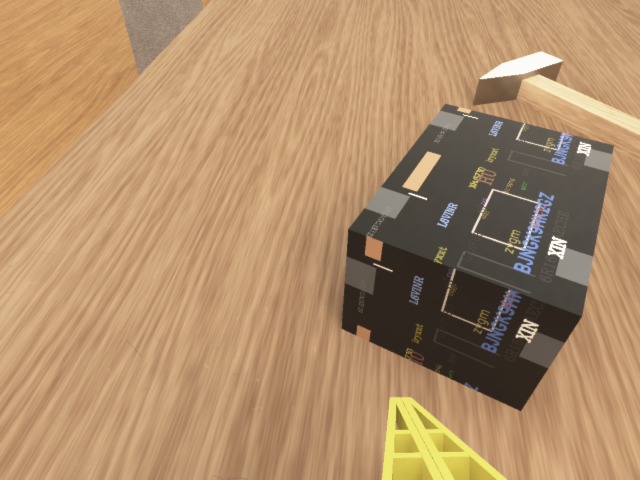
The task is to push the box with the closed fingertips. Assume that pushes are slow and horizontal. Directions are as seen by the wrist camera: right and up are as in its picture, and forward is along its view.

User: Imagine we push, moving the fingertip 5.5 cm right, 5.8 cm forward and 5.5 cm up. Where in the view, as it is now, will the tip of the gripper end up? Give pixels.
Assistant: (500, 237)

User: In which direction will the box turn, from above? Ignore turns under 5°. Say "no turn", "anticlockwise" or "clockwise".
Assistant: anticlockwise

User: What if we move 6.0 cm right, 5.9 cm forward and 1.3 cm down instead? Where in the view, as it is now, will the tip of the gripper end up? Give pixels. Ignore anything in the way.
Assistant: (512, 389)

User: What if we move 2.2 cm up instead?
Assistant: (400, 338)

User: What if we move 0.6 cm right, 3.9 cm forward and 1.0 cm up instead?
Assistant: (398, 347)
